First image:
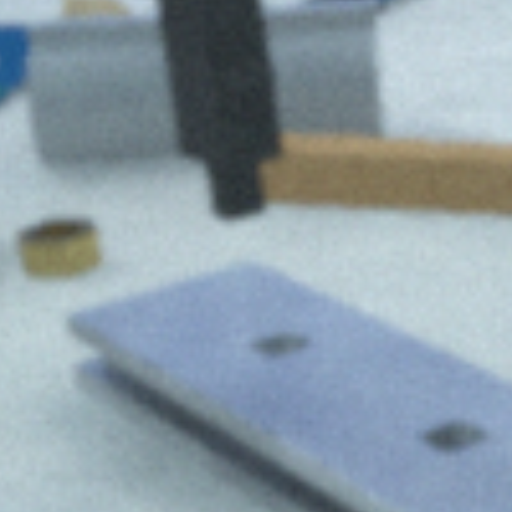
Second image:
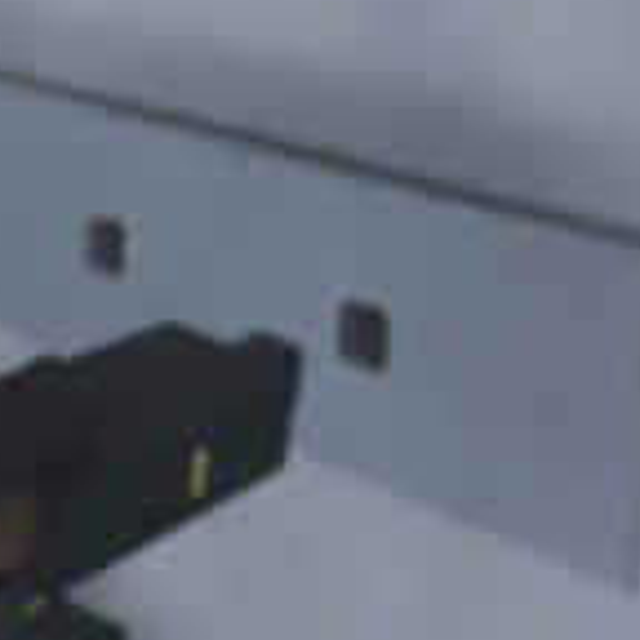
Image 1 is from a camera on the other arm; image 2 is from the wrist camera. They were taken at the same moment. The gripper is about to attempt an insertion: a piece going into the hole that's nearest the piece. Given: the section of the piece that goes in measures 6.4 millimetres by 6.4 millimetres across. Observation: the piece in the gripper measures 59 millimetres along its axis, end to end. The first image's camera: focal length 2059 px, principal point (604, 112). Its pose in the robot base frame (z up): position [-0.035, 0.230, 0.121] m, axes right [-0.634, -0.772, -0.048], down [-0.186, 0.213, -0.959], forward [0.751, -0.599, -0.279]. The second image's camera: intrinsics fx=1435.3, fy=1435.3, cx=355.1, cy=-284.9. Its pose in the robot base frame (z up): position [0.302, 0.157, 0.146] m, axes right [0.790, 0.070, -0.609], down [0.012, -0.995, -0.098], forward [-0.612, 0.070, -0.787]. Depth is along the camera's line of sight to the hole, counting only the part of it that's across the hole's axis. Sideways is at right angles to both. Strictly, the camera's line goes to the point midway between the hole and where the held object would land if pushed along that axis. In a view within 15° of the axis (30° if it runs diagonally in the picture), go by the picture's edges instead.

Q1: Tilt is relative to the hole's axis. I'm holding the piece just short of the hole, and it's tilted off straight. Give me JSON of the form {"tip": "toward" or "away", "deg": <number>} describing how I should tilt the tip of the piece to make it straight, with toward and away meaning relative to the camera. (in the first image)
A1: {"tip": "away", "deg": 4}

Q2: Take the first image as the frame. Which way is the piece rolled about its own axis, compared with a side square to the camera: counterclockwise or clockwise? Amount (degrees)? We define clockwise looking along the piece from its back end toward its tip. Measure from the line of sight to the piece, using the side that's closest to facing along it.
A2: Can't tell exactly from this view: probably between 4° counterclockwise and 55° counterclockwise. I'd look again from closer, or from another side.

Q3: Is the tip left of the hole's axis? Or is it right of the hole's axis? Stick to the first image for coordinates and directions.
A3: Left

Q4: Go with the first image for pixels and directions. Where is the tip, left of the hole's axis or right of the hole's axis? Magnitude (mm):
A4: Left, 4 mm

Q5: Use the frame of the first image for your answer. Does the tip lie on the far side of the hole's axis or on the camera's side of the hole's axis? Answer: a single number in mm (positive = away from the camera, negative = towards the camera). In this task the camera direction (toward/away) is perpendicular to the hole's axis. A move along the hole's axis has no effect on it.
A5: 2

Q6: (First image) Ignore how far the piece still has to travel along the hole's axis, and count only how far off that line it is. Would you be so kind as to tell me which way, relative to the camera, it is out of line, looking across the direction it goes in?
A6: Away from the camera

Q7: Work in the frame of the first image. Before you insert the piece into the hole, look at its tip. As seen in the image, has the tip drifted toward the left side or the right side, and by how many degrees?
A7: The right side, 2 degrees

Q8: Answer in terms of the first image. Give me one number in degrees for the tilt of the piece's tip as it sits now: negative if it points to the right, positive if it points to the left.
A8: -2°
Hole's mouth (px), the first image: (280, 344)
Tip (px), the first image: (239, 214)
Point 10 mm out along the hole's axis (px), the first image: (273, 277)
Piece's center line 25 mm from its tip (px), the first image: (213, 37)
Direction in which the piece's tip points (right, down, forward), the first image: [0.10, 0.97, 0.23]
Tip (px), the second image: (277, 367)
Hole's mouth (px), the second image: (362, 335)
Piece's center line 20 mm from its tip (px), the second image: (144, 429)
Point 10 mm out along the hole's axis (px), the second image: (306, 358)
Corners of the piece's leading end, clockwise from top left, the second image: (257, 325), (307, 346), (298, 411), (248, 388)
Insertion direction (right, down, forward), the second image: [0.61, 0.10, 0.79]
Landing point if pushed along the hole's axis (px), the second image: (389, 323)
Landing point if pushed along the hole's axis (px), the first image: (253, 342)

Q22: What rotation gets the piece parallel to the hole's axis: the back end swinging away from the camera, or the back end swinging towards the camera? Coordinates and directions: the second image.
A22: Away

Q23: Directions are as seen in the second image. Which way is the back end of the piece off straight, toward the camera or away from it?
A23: Toward the camera, by 4°.

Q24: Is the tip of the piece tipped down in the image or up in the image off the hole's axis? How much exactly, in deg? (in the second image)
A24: Up, 2°

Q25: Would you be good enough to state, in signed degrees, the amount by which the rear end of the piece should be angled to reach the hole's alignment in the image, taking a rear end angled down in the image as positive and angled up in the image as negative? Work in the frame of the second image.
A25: -2°
